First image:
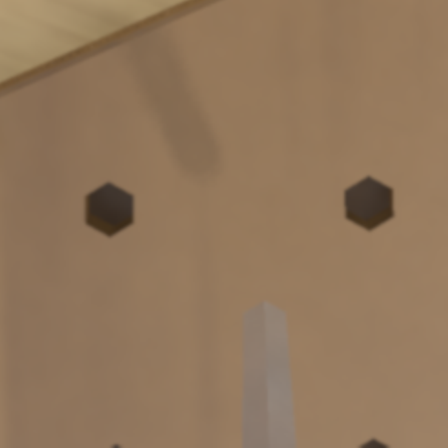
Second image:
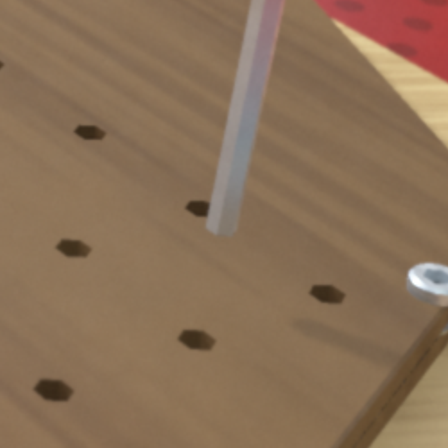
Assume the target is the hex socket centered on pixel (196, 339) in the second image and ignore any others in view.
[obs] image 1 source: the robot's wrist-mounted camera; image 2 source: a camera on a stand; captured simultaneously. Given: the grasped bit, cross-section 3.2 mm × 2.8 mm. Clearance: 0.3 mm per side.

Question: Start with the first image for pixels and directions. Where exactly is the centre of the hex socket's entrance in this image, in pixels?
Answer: (369, 203)
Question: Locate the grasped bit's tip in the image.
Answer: (264, 323)
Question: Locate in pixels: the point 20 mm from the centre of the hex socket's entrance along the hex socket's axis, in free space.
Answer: (393, 279)
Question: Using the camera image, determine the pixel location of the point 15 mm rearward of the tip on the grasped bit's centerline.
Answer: (267, 399)
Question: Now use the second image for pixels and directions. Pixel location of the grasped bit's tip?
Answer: (220, 230)
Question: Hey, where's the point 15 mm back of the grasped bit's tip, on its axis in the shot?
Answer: (248, 96)
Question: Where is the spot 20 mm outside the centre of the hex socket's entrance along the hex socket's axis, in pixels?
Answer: (234, 159)
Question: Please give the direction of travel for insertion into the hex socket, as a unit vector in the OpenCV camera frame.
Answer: [-0.11, 0.87, 0.48]
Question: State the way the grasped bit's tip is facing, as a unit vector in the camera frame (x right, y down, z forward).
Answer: [-0.11, 0.87, 0.48]
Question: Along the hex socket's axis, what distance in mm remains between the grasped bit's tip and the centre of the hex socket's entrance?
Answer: 6.9 mm
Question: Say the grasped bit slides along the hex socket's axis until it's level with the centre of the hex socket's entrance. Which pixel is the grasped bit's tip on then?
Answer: (208, 289)
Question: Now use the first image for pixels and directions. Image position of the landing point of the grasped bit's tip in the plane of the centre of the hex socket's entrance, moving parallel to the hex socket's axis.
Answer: (263, 295)
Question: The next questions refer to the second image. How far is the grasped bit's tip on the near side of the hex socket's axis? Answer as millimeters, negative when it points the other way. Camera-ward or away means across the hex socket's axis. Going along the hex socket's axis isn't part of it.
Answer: -9.8
